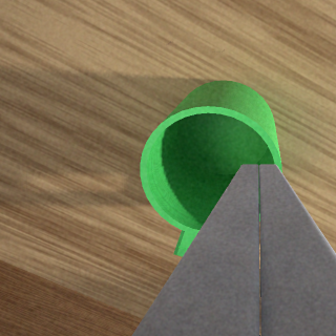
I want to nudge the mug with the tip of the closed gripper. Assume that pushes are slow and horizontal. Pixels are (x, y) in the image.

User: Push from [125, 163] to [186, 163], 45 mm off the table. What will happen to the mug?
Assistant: It slides along with almost no turn.
